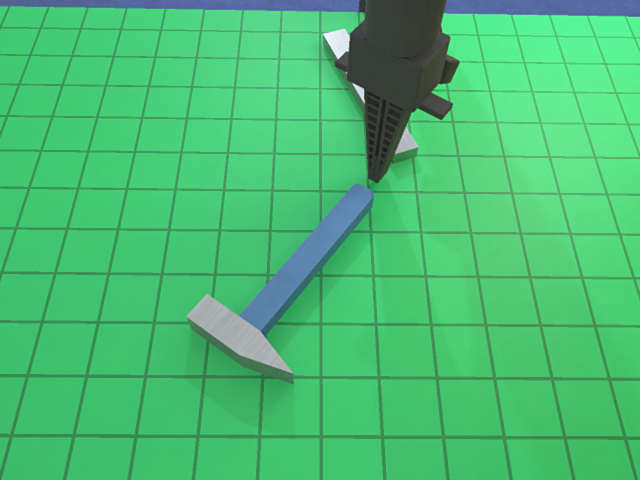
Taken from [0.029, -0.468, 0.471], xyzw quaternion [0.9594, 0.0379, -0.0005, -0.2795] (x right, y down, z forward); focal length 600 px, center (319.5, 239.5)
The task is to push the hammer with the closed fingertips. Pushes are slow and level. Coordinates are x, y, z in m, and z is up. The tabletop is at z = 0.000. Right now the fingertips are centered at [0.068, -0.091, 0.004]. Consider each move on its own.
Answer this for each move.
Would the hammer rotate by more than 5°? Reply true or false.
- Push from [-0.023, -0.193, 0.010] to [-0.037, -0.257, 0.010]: true
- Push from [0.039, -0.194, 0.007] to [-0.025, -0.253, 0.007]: true
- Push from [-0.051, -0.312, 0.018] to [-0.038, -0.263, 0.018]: false
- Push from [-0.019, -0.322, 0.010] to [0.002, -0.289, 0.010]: true
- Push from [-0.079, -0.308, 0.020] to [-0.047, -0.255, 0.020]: true
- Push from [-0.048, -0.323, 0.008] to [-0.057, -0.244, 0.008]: true
